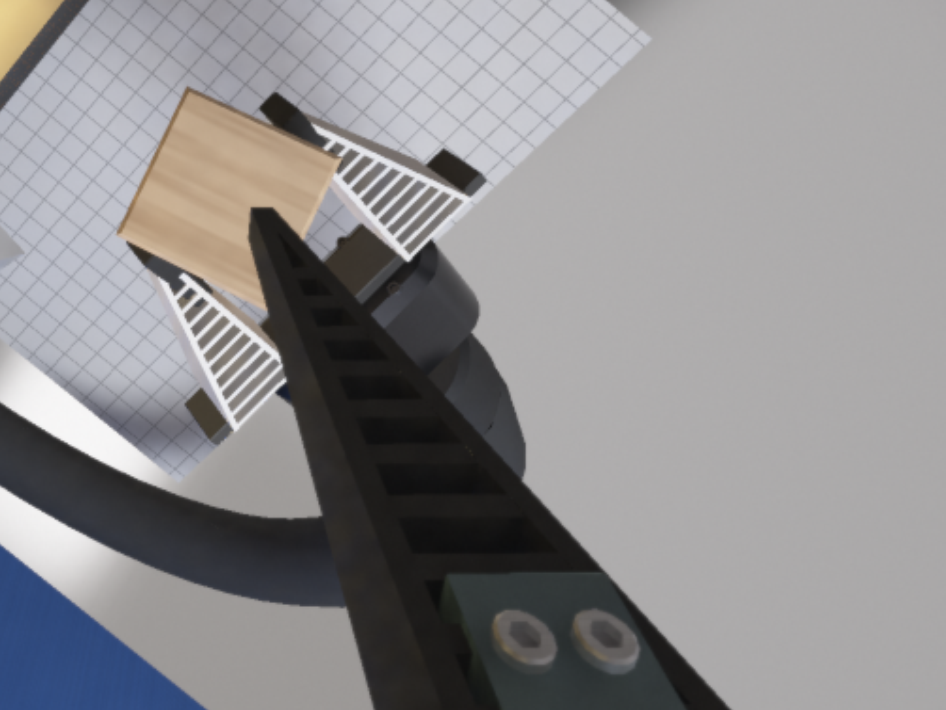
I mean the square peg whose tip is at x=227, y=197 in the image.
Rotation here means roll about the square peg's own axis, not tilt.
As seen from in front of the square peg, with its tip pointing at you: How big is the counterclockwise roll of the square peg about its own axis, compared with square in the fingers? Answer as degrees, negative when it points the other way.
19
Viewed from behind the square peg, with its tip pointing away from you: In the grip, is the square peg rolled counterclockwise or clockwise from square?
Clockwise
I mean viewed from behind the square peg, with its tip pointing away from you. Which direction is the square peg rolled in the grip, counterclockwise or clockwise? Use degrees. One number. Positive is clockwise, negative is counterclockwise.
19
